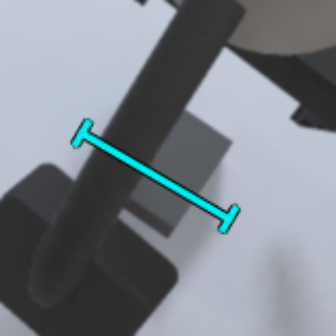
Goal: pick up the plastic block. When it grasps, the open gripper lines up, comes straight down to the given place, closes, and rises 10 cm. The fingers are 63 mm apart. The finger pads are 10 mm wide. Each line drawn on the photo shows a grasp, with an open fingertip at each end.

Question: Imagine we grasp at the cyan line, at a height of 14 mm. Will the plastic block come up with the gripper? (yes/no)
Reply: yes
